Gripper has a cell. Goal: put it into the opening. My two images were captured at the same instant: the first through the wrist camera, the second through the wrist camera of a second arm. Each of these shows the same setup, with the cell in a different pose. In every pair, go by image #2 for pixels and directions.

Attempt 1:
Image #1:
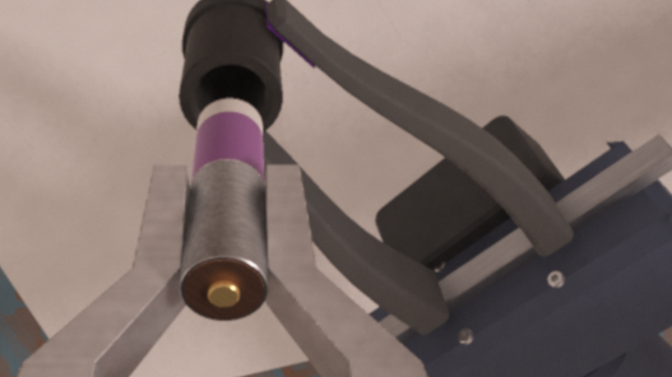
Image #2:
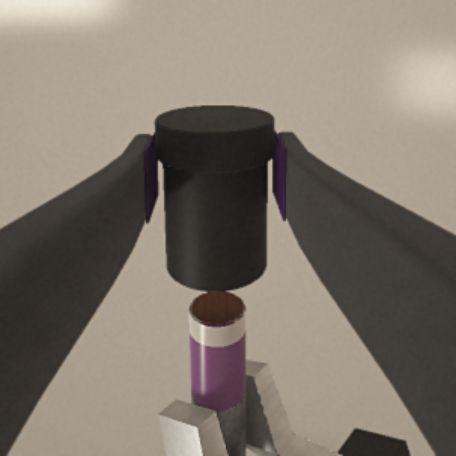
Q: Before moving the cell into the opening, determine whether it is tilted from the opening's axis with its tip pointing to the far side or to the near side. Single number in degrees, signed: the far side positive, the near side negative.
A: 0

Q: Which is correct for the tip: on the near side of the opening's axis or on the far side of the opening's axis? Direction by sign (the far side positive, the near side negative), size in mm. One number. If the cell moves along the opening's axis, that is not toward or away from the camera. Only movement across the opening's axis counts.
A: 0

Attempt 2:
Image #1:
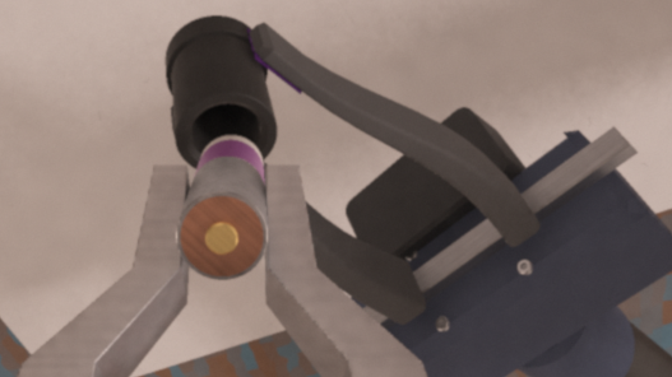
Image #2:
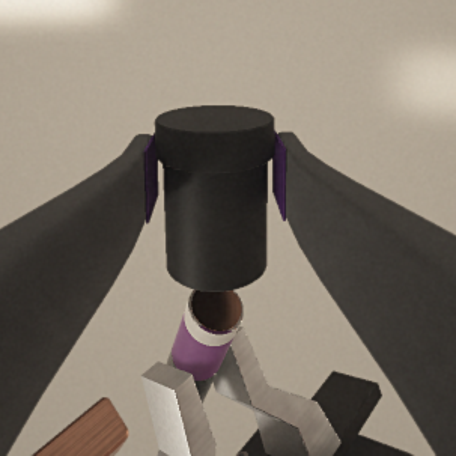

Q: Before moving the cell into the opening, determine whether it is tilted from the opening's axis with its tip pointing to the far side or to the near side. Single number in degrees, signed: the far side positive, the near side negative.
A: -24

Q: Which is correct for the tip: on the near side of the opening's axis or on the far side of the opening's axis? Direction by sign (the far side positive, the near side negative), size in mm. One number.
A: 0

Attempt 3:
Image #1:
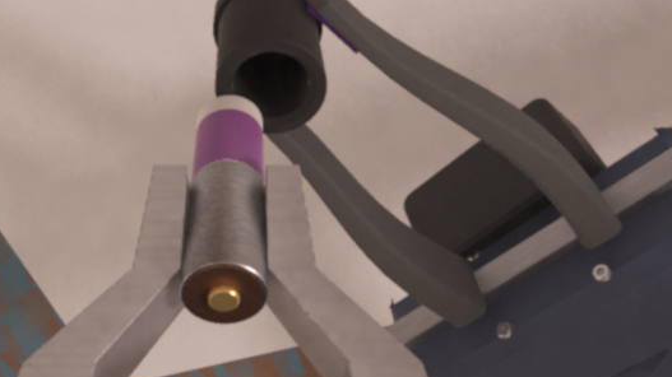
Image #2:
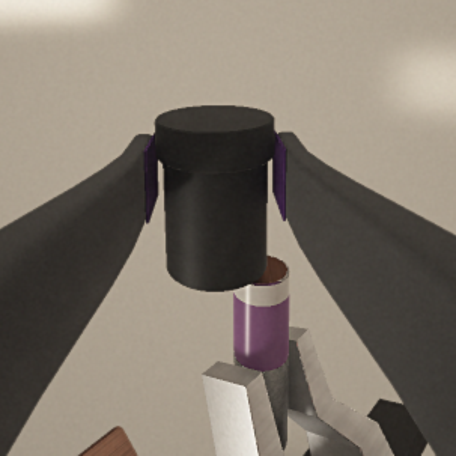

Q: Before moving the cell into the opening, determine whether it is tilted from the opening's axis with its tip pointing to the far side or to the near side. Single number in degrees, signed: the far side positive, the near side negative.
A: 0

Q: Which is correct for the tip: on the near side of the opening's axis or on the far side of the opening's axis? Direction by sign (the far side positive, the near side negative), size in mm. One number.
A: 2

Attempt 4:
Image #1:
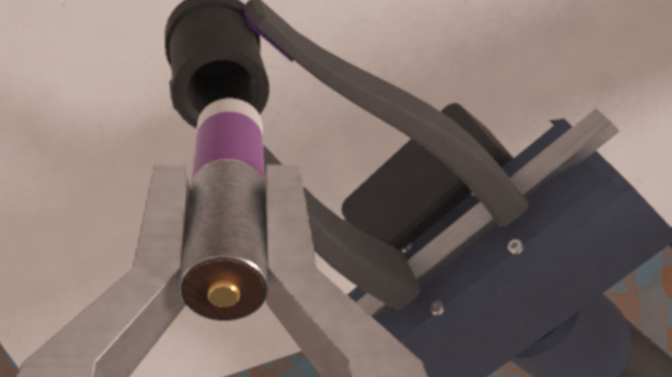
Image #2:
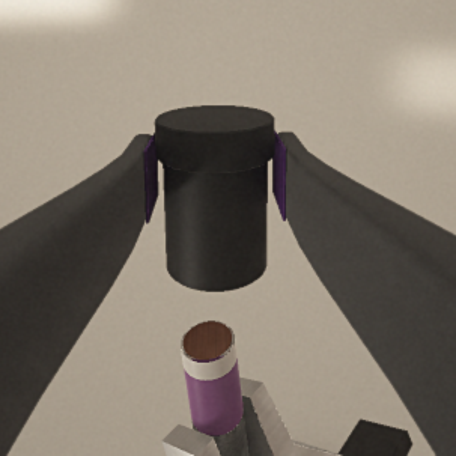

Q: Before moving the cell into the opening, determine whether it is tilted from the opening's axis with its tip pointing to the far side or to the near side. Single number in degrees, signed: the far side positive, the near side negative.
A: -4

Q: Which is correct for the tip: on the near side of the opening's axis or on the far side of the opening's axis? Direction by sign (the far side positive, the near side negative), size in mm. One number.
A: 3

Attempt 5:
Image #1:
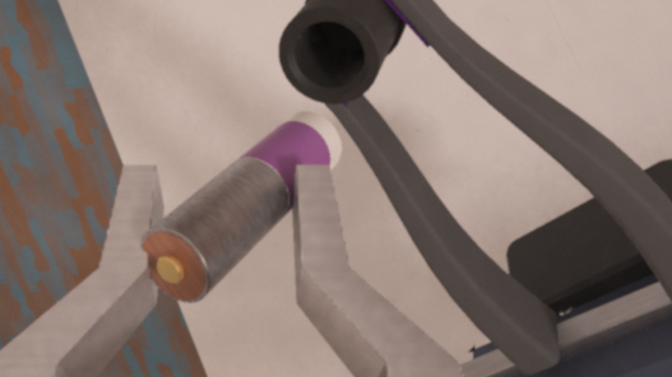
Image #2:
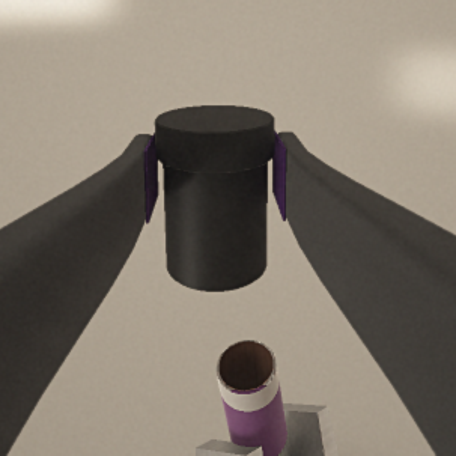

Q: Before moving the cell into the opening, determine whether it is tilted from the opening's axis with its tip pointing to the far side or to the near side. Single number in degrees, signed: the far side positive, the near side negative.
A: -9

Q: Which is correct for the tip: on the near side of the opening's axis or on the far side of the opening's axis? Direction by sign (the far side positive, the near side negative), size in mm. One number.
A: -9
